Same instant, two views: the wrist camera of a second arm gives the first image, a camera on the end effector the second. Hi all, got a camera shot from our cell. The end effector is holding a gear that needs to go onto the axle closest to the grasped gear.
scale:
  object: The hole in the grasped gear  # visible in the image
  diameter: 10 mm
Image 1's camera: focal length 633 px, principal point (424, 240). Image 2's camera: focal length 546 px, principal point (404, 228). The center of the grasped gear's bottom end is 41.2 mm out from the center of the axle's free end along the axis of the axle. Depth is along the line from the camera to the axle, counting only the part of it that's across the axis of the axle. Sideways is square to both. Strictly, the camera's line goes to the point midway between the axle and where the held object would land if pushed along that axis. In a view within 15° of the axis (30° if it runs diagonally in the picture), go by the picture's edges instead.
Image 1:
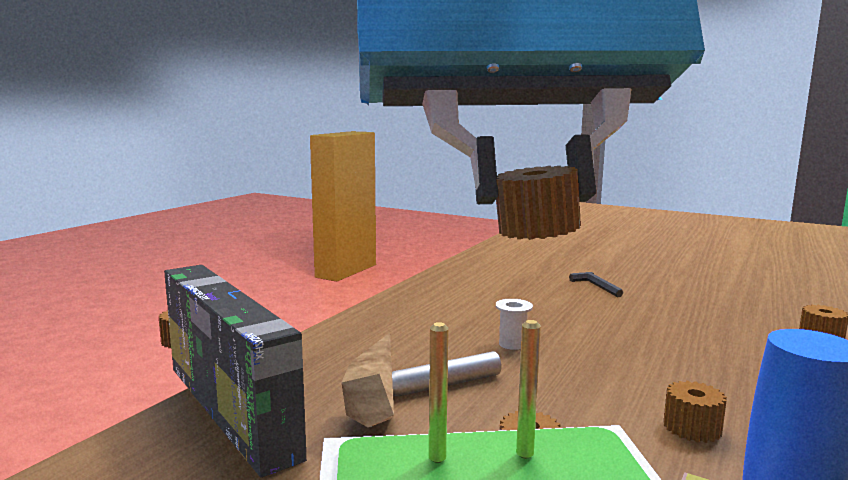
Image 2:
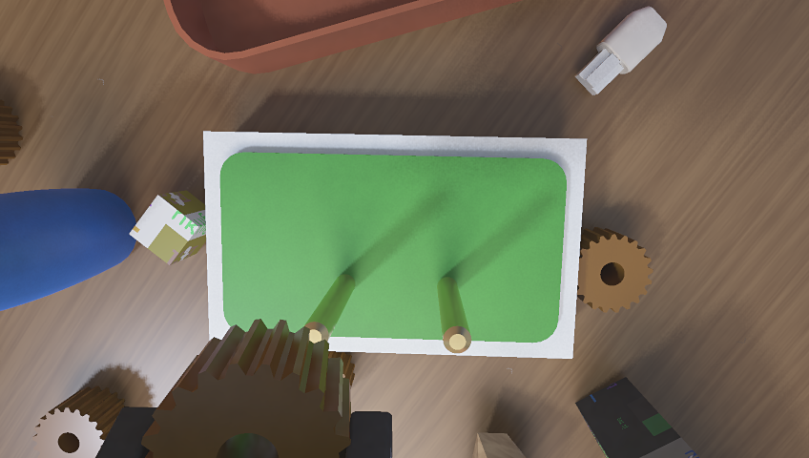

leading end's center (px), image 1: (539, 228)
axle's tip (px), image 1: (531, 321)
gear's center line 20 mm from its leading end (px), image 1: (535, 180)
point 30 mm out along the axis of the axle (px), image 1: (534, 254)
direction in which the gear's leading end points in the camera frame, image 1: [0.12, 0.96, 0.24]
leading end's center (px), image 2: (268, 398)
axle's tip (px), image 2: (313, 337)
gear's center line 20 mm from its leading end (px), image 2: (251, 451)
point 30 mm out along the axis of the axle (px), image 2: (287, 382)
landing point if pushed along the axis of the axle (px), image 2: (309, 332)
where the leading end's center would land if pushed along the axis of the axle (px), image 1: (534, 322)
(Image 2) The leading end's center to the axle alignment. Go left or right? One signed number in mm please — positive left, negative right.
-1.6
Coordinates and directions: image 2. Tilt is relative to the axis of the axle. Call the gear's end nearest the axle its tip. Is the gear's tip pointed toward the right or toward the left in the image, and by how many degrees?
Toward the left, 7°
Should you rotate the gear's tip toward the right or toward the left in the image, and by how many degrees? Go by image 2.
Toward the right, 7°
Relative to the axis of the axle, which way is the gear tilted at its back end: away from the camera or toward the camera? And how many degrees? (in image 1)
toward, 2°
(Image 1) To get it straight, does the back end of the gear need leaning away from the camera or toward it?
Away from the camera
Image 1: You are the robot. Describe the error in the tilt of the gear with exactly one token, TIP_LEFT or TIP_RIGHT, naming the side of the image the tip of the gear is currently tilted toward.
TIP_RIGHT
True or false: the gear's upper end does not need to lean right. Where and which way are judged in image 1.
false
